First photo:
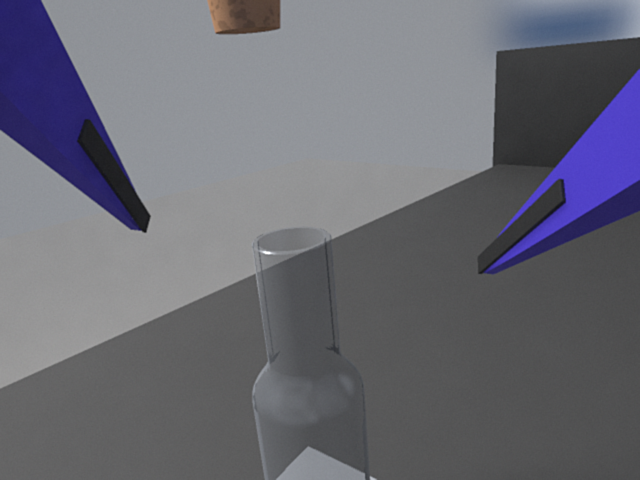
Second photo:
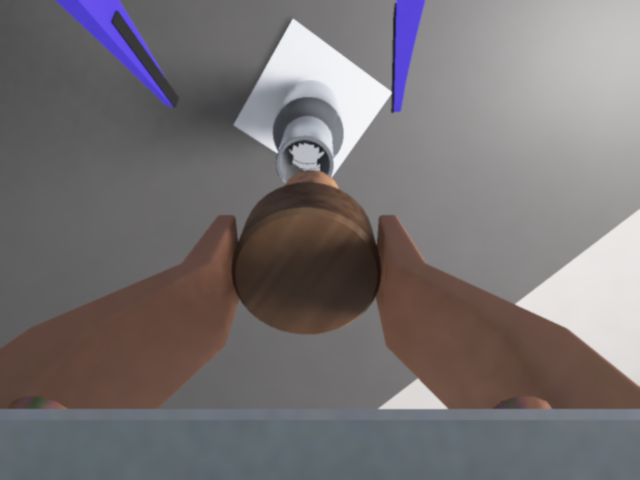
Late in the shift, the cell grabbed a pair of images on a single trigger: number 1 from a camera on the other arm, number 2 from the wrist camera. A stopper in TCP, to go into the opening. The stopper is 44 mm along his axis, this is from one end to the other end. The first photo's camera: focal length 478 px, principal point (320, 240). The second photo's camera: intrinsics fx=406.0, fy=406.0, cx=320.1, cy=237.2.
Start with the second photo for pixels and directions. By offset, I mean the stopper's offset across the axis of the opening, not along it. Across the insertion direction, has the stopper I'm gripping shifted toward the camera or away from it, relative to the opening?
It has shifted toward the camera.

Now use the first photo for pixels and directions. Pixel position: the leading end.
(248, 30)

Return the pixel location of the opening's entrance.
(291, 238)

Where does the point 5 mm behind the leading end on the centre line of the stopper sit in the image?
(245, 10)

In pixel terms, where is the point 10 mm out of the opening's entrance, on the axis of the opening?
(288, 209)

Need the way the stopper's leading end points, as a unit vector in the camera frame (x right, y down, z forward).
[0.09, 0.94, 0.33]

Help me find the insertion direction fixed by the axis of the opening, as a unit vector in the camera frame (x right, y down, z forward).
[0.09, 0.94, 0.33]

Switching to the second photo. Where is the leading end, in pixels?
(310, 197)

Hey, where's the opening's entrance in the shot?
(304, 165)

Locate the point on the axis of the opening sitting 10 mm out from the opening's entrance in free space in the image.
(304, 172)

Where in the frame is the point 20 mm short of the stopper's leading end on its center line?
(309, 226)

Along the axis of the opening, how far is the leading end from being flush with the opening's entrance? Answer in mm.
63 mm

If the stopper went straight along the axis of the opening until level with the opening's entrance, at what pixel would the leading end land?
(313, 144)

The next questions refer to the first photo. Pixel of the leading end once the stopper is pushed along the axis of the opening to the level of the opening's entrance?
(275, 249)

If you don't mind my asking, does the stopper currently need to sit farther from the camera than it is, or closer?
farther
